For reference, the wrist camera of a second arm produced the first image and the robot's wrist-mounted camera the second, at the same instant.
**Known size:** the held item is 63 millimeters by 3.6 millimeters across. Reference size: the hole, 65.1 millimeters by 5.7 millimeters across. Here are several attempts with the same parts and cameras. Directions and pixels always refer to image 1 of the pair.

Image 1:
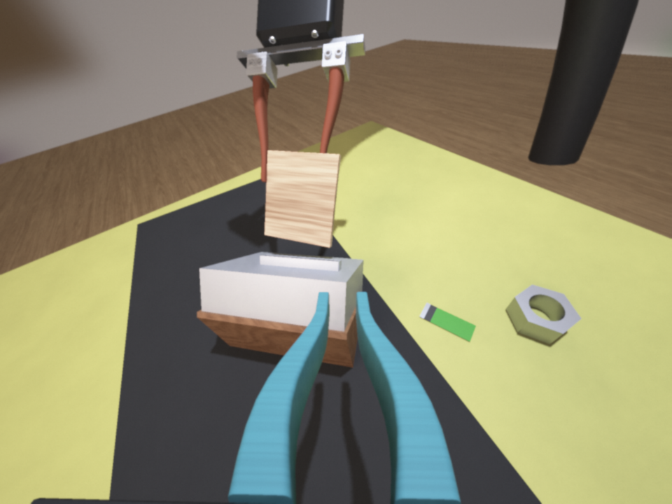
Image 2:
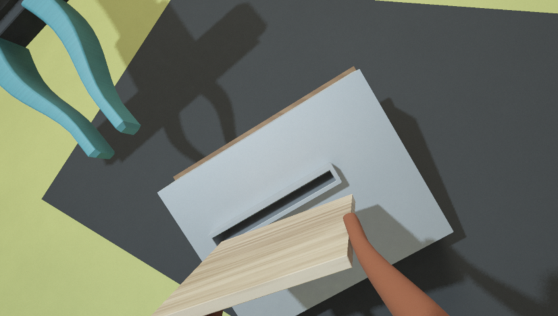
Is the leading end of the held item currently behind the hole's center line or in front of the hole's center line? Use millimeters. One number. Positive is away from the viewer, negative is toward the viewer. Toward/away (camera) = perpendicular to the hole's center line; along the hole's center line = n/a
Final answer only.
7
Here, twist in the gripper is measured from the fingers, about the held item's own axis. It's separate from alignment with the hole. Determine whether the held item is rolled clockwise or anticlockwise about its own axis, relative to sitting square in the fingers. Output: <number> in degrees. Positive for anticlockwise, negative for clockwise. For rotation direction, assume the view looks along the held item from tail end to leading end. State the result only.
-8
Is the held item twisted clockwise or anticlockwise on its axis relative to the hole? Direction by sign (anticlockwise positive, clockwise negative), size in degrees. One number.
-8
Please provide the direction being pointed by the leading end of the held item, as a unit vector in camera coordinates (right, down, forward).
[-0.11, 0.96, 0.24]

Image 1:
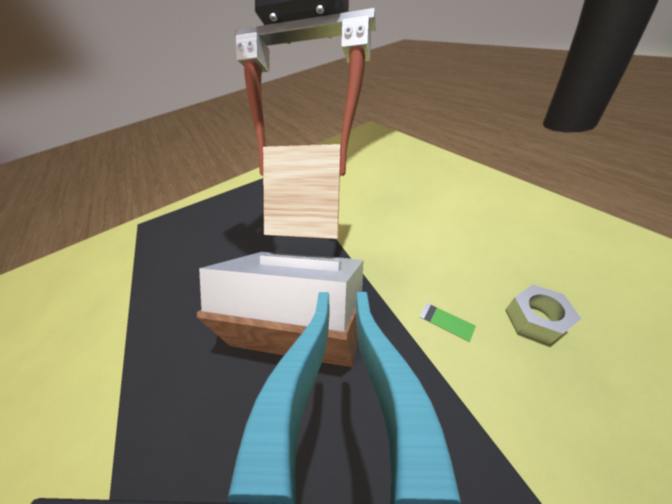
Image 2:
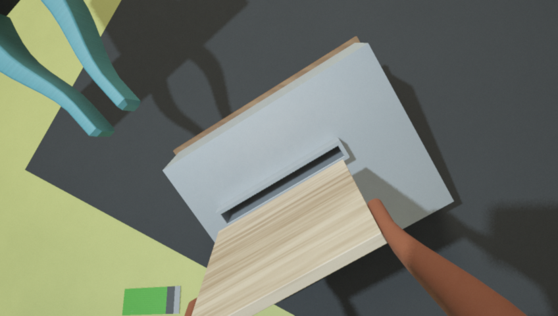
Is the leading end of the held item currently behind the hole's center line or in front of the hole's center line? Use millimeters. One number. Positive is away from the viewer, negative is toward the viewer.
0
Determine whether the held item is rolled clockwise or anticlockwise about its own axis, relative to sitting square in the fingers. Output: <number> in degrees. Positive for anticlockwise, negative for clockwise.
0
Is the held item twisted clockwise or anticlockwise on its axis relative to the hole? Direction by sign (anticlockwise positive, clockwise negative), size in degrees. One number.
0
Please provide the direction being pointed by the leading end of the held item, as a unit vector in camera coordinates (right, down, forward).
[-0.03, 0.99, 0.15]

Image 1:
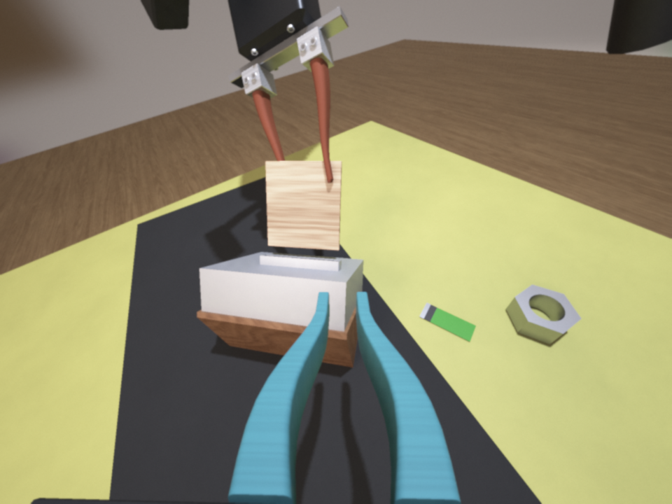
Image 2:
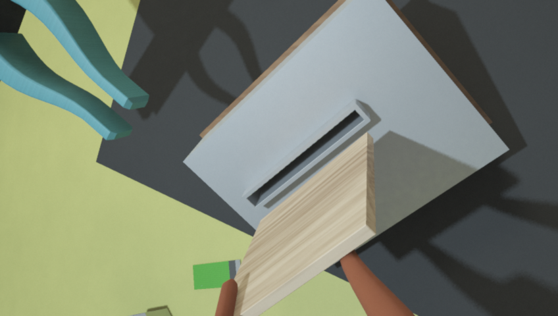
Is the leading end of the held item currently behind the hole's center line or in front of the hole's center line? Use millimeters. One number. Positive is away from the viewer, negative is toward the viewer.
8
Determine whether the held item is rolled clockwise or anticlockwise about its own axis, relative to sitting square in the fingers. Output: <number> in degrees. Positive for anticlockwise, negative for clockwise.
13
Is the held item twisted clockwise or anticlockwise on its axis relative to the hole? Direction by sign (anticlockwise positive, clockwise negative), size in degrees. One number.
2
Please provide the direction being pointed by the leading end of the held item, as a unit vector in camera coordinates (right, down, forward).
[-0.03, 0.98, 0.21]

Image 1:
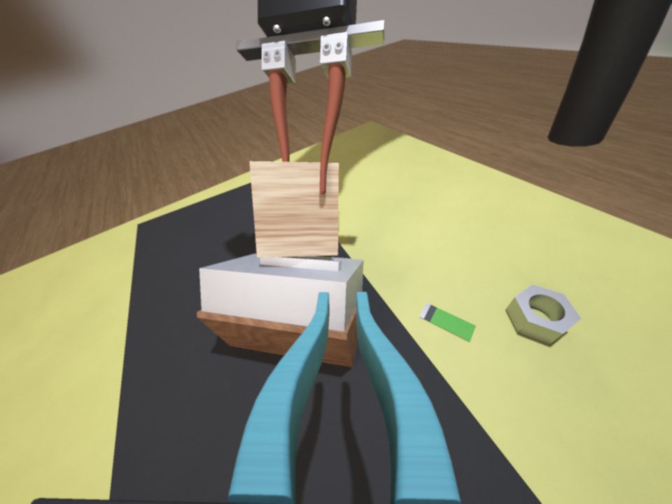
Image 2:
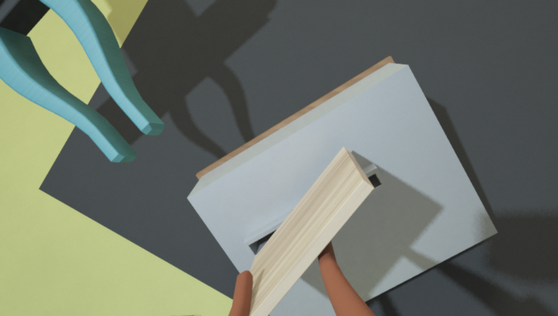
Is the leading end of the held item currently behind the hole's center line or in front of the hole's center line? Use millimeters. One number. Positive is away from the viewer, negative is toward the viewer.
-8
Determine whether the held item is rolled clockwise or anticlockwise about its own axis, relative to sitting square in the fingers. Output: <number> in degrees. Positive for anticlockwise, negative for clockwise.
21
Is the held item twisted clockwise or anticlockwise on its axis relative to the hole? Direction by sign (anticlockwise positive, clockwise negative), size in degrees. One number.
21
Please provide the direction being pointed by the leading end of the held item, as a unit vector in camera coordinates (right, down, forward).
[-0.01, 0.97, 0.26]
